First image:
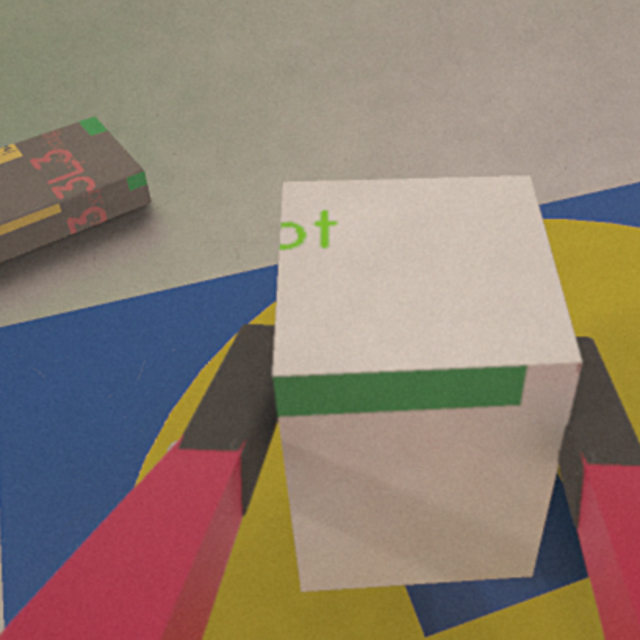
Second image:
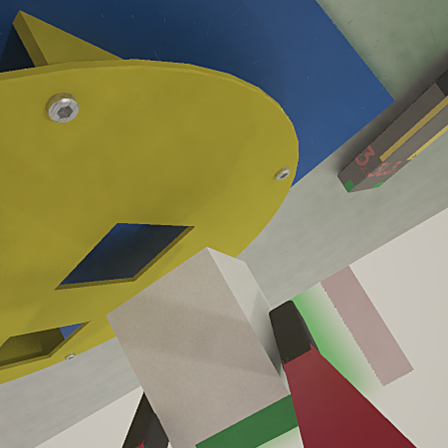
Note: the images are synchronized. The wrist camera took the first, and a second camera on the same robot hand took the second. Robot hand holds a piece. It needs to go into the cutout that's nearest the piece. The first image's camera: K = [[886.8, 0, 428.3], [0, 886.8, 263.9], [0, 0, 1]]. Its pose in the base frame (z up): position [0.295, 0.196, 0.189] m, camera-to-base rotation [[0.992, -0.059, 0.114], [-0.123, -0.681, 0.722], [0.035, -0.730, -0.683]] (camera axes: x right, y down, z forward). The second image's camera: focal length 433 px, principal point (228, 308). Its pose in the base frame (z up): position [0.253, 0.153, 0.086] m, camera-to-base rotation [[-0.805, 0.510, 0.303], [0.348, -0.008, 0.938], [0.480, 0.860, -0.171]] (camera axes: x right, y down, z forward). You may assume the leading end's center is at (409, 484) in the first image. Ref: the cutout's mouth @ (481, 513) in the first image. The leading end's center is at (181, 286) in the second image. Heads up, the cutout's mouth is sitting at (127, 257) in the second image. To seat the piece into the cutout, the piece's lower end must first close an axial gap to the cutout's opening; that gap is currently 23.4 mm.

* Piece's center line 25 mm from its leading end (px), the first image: (412, 399)
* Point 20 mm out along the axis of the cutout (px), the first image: (488, 458)
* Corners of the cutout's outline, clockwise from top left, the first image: (357, 463), (526, 412), (615, 567), (424, 637)
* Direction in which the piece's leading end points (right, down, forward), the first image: [-0.03, 0.73, 0.68]
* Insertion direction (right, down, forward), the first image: [-0.03, 0.73, 0.68]
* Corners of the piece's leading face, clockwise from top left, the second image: (105, 315), (206, 246), (244, 262), (163, 315)
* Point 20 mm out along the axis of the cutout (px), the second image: (151, 302)
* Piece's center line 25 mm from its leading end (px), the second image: (216, 350)
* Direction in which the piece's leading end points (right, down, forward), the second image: [-0.48, -0.86, 0.17]
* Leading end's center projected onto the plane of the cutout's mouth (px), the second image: (151, 230)
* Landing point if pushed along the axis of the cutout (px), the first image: (407, 548)
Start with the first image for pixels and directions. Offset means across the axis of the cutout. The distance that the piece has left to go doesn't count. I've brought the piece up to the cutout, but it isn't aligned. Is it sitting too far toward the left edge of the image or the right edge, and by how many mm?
The left edge, 14.6 mm
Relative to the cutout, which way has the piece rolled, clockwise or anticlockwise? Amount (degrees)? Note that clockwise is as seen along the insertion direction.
16° clockwise
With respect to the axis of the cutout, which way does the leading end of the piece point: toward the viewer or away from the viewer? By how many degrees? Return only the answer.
0°
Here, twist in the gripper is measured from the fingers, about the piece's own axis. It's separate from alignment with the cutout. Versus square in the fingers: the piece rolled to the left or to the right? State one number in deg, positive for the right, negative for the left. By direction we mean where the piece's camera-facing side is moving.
6
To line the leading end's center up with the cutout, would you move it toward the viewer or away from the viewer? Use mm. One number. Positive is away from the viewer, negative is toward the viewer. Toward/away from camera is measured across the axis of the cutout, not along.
9.8
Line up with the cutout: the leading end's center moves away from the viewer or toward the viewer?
Away
